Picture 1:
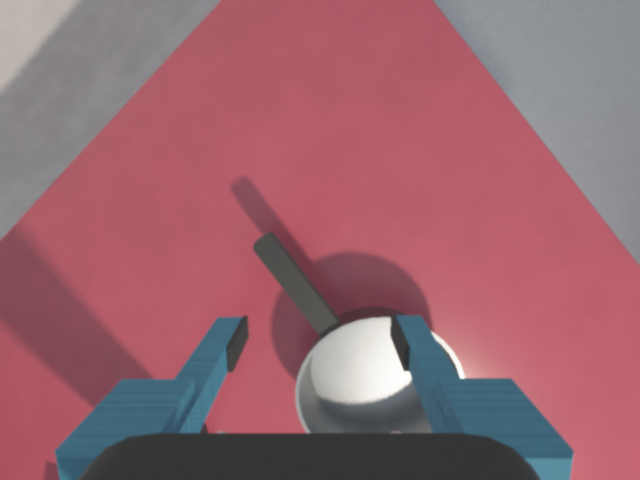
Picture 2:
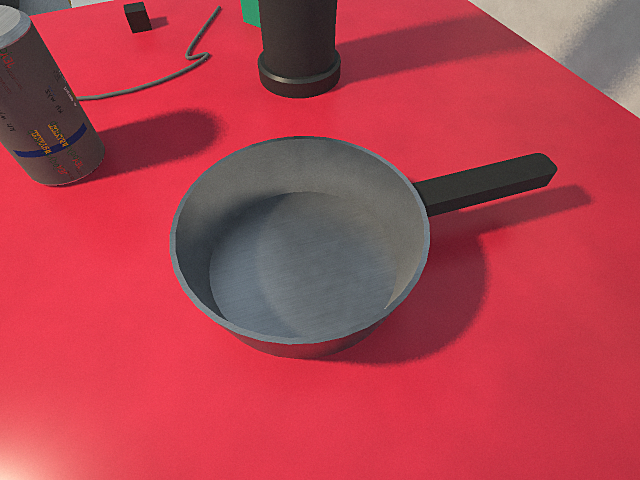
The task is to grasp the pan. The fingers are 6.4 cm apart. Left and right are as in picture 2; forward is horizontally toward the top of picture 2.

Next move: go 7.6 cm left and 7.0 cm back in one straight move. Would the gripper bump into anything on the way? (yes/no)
no
